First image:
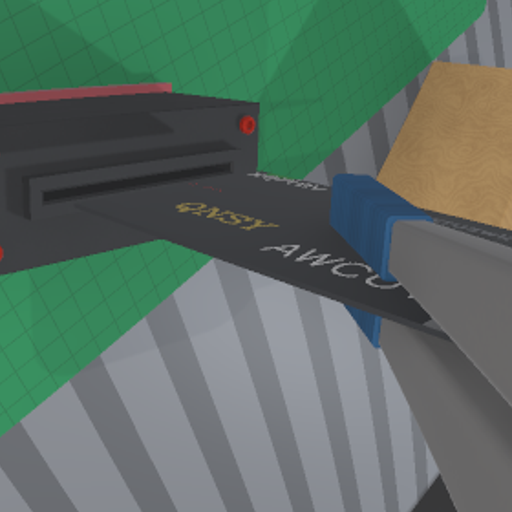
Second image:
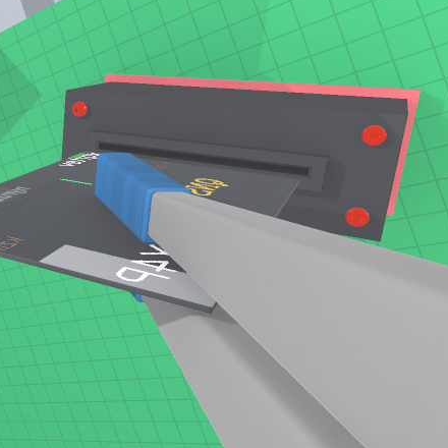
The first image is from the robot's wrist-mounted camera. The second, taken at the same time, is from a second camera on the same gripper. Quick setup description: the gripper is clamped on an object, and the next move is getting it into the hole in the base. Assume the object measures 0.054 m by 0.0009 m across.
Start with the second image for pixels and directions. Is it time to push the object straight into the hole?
Yes. It's lined up and straight, so guide it straight in.
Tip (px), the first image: [176, 186]
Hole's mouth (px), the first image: [147, 180]
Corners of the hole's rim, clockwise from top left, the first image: [46, 192], [231, 163], [230, 171], [46, 202]
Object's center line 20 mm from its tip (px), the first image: [243, 204]
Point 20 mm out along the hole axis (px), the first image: [208, 196]
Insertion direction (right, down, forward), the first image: [-0.62, -0.20, 0.76]
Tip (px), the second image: [181, 165]
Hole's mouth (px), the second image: [192, 158]
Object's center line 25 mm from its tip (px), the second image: [151, 183]
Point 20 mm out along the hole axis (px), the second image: [171, 171]
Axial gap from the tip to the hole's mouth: 9.8 mm
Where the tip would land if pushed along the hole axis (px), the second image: [191, 159]
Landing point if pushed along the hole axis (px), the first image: [148, 179]

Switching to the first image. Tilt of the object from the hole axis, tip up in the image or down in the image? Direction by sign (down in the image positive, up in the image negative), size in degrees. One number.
0
